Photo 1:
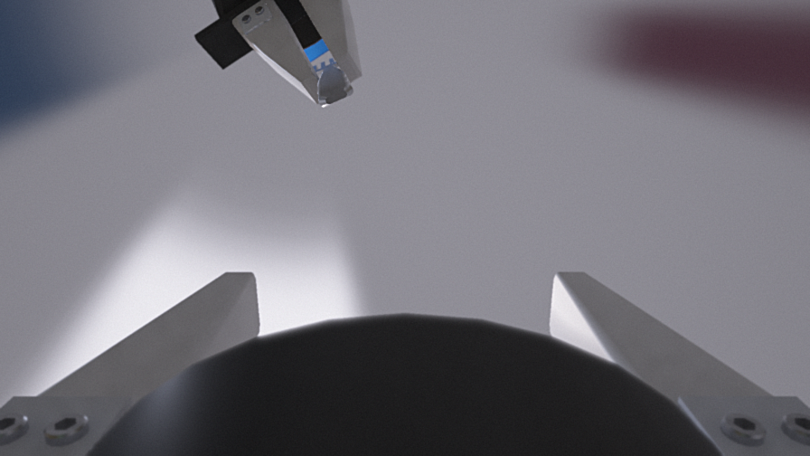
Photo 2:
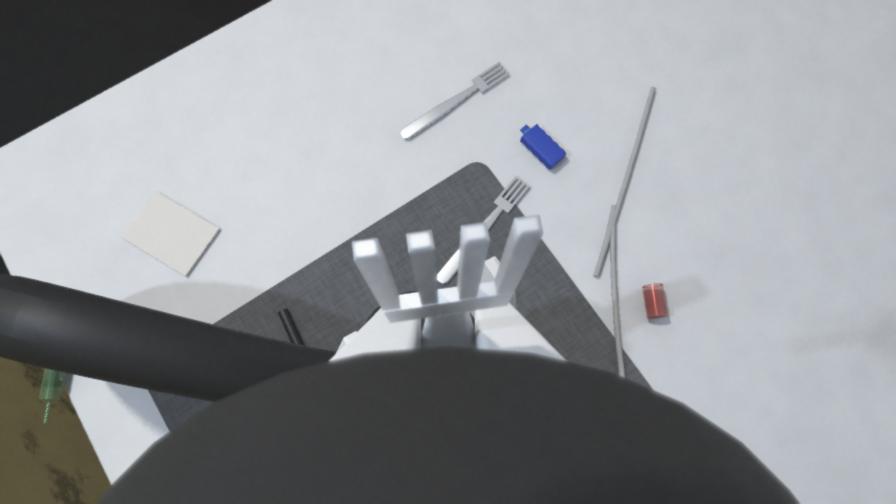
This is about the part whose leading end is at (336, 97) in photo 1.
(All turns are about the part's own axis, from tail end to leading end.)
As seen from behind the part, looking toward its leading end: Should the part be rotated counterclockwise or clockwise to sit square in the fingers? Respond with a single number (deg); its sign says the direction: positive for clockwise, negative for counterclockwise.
8.6

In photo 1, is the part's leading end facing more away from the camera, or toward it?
Toward
